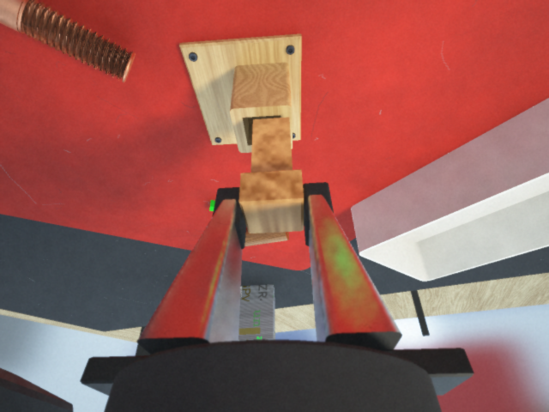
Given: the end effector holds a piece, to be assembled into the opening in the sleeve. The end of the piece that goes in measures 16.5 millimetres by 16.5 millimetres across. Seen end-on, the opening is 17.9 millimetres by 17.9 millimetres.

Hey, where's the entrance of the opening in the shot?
[263, 131]
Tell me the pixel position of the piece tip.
[272, 132]
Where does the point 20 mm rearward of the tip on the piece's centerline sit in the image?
[273, 164]
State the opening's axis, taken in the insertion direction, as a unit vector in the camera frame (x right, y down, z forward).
[-0.01, -0.83, 0.56]
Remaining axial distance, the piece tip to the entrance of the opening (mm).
4 mm
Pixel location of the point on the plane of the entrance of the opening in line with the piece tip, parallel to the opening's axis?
[272, 126]
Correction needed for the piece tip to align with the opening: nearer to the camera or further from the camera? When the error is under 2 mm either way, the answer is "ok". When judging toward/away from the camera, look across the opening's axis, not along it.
further
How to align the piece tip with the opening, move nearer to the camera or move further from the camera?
further
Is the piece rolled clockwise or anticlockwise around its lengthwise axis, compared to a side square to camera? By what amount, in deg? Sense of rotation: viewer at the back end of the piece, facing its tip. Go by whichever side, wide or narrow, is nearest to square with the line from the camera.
anticlockwise, 4 degrees
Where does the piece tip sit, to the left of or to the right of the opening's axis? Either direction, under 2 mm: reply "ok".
right
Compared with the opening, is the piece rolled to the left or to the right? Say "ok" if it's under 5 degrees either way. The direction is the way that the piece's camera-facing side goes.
ok
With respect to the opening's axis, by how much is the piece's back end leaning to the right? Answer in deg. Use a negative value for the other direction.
0
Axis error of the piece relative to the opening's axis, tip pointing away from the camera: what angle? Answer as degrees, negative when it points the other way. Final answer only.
0
